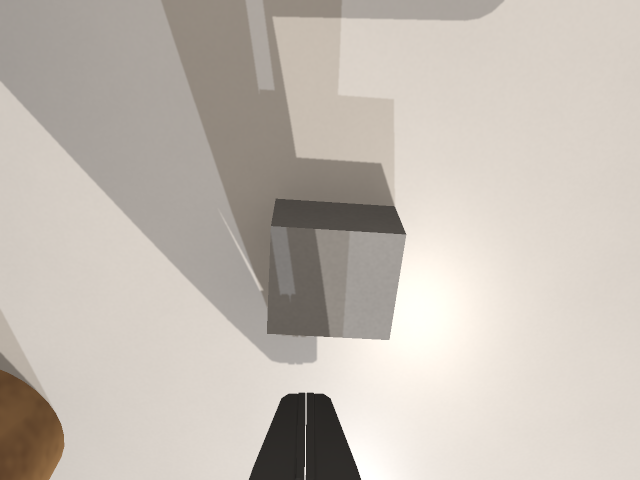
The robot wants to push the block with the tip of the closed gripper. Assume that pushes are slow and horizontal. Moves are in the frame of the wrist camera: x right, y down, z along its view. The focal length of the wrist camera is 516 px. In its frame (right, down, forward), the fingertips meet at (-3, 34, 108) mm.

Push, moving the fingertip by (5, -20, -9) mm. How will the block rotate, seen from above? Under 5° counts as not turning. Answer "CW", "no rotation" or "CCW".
no rotation

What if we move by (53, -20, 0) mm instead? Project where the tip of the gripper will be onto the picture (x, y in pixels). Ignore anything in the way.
(561, 305)
